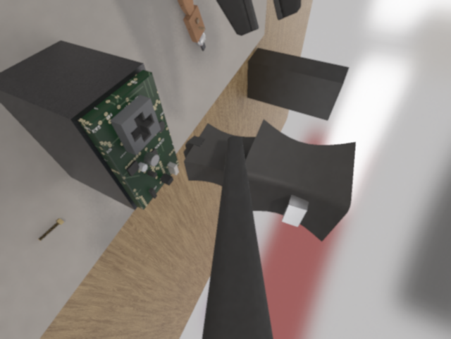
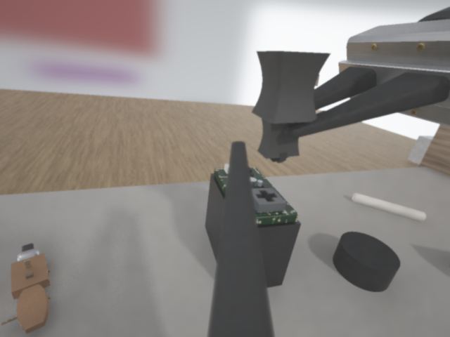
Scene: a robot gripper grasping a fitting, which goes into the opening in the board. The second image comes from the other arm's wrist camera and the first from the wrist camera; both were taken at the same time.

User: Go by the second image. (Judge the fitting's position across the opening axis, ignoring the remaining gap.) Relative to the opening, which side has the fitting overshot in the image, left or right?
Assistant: Right

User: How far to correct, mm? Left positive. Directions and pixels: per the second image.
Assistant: 1.7 mm

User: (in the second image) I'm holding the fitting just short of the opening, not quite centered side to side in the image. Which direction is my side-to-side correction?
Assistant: Leftward.

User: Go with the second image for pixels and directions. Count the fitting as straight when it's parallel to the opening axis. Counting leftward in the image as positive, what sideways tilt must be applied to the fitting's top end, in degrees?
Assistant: -5°

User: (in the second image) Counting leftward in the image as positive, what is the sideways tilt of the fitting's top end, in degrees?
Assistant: 5°

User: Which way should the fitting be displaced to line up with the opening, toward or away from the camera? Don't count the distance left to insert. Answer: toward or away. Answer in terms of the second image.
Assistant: toward

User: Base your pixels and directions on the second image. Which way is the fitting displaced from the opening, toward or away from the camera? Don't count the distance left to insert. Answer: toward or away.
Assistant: away

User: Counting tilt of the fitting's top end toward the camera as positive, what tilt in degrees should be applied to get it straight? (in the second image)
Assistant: -2°
